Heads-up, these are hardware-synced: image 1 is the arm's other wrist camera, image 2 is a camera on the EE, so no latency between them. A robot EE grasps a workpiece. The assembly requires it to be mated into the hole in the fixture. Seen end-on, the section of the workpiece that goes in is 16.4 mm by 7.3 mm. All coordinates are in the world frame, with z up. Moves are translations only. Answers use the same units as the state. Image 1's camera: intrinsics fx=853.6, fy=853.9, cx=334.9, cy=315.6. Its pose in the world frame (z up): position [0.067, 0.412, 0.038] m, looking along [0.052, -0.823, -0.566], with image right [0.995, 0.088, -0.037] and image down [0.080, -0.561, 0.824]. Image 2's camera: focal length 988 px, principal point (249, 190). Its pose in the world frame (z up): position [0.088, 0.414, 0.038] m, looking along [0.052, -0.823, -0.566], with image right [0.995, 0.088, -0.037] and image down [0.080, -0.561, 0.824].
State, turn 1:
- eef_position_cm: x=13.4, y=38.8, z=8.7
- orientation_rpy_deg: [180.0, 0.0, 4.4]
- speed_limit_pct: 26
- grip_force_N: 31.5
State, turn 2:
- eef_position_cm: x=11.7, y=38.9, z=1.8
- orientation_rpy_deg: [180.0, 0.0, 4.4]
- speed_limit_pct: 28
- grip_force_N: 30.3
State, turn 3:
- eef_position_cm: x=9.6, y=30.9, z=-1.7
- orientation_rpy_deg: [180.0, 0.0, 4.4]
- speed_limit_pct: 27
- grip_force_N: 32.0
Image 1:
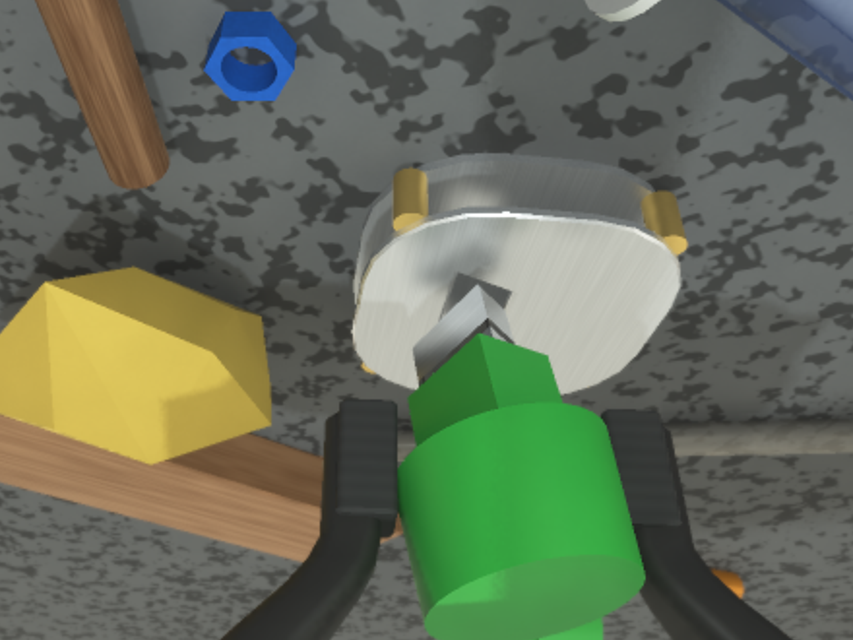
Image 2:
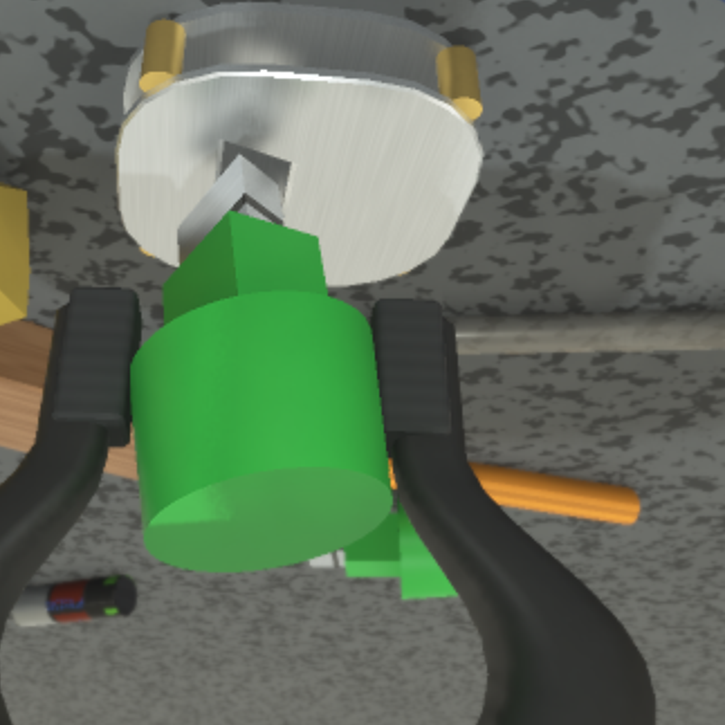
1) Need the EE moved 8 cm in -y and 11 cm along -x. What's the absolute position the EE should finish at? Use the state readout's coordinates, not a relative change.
x=-1.4, y=22.9, z=-1.7

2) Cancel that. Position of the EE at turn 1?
x=13.4, y=38.8, z=8.7

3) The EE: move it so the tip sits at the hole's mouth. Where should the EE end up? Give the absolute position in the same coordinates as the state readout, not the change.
x=9.9, y=30.5, z=-2.2
